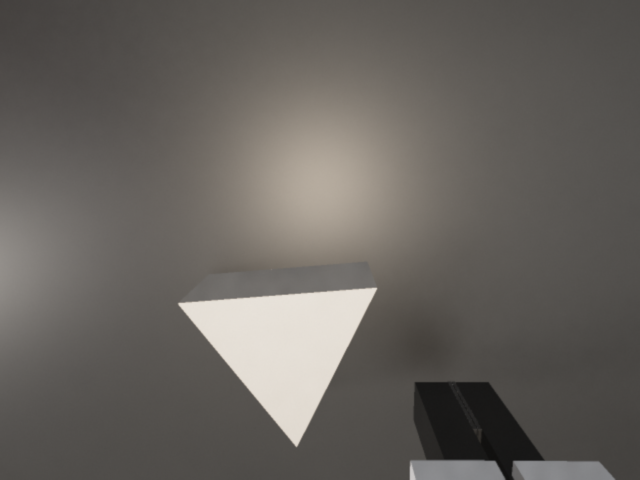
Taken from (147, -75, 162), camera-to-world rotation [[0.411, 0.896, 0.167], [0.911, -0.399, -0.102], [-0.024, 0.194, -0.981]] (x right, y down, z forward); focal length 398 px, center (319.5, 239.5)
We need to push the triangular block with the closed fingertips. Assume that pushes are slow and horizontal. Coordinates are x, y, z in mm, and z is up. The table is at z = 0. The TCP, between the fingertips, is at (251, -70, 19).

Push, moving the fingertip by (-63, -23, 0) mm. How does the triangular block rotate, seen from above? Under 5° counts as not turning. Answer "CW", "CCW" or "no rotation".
CCW

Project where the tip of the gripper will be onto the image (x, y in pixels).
(332, 281)
